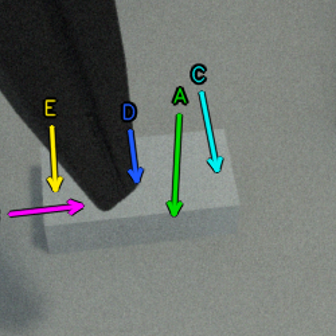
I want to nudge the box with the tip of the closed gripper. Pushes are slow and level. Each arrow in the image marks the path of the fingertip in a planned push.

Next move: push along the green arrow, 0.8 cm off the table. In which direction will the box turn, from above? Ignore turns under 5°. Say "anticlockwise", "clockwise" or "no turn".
clockwise
